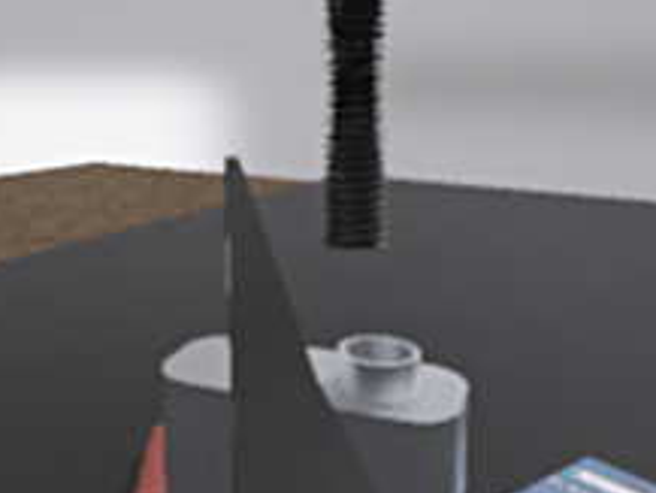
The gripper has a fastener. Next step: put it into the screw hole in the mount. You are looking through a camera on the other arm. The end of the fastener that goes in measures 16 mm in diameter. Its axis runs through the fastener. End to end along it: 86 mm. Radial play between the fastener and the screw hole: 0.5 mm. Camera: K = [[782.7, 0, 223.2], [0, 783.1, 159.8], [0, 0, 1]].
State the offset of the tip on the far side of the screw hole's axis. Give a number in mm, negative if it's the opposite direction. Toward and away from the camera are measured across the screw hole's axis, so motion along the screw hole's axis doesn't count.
1

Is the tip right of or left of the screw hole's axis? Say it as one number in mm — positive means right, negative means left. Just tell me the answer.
-7

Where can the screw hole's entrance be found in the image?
[378, 350]

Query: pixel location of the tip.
[354, 246]

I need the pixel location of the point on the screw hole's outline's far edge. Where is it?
[378, 338]

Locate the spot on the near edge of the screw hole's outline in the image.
[379, 363]

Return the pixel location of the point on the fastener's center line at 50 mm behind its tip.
[354, 43]

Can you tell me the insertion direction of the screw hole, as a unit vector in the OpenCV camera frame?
[0.00, 0.99, 0.12]

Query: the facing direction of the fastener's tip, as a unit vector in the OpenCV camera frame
[0.02, 1.00, 0.09]

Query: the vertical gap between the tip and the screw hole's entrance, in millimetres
26 mm

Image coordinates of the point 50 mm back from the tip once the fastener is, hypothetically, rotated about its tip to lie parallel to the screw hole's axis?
[358, 43]

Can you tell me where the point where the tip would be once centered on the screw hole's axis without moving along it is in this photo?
[381, 249]

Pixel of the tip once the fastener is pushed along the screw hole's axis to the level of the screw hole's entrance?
[352, 346]

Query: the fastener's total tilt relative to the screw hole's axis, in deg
2 deg
